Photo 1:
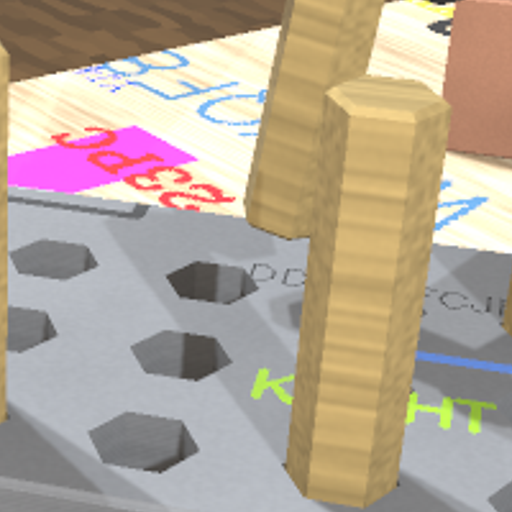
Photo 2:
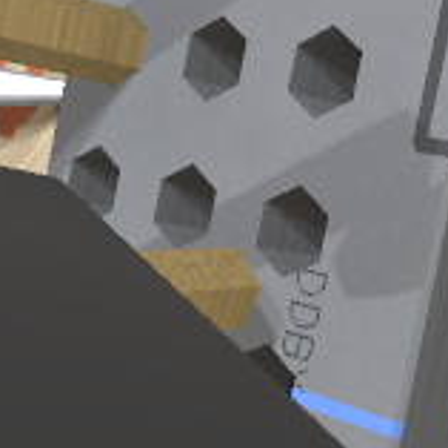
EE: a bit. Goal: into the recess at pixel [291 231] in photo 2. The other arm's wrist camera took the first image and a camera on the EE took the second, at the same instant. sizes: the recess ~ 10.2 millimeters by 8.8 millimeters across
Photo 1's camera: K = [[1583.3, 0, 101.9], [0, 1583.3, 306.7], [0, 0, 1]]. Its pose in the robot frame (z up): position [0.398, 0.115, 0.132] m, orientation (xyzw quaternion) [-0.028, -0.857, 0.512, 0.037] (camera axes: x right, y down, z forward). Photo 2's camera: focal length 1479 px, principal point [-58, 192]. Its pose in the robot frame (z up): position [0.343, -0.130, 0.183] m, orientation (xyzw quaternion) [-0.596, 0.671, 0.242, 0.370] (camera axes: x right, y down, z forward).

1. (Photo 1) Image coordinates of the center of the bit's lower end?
[283, 222]
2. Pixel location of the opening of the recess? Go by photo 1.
[212, 282]
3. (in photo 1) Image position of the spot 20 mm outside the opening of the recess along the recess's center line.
[225, 103]
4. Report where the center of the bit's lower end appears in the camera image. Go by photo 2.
[229, 288]
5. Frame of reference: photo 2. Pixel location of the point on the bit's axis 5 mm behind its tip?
[196, 290]
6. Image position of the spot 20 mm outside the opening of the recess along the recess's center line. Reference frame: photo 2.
[162, 211]
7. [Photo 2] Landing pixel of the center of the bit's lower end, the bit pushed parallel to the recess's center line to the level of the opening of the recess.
[278, 294]
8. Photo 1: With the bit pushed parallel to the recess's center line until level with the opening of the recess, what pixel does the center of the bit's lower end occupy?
[276, 291]
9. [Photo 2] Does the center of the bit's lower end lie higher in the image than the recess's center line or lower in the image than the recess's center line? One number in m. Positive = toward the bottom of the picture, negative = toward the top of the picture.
0.0068
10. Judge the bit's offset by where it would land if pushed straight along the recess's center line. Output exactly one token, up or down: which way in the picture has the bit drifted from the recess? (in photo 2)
down
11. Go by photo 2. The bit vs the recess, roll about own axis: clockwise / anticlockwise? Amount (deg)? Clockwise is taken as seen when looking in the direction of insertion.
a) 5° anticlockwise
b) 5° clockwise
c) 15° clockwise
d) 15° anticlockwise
c
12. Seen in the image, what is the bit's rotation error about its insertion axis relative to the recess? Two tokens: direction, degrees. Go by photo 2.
clockwise 15
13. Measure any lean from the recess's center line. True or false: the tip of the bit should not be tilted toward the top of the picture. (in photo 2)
True
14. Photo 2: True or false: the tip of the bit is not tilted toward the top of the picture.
False
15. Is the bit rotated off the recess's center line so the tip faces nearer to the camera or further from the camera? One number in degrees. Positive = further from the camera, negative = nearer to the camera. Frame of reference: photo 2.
0
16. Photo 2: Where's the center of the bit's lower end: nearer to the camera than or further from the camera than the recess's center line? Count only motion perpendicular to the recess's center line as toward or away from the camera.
Further
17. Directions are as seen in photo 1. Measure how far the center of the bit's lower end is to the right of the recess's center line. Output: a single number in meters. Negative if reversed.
0.0068
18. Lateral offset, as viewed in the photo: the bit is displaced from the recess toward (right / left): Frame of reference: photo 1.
Right
